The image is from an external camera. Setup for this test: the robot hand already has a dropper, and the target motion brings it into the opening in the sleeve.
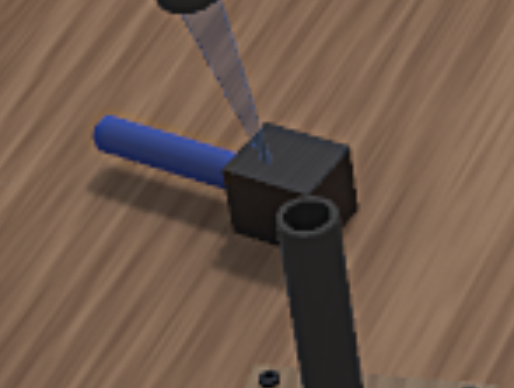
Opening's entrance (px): [307, 215]
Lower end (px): [267, 162]
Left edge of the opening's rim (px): [283, 219]
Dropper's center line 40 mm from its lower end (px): [208, 23]
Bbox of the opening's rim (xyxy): [283, 200, 331, 231]
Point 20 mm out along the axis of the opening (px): [295, 137]
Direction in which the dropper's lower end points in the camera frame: [0.33, 0.66, 0.68]
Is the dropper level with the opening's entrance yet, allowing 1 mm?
No
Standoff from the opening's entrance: 6.8 mm
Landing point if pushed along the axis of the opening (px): [271, 188]
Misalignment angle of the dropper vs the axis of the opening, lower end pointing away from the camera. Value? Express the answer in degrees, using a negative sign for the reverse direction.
+7.1
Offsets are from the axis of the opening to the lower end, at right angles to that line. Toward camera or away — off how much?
10.3 mm away from the camera.
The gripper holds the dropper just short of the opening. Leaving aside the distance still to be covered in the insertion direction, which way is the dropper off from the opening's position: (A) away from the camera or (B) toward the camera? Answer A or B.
A
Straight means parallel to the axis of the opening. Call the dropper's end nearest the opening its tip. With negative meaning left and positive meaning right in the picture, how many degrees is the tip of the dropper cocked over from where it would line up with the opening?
9.9°
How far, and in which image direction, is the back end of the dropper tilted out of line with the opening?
9.9° to the left
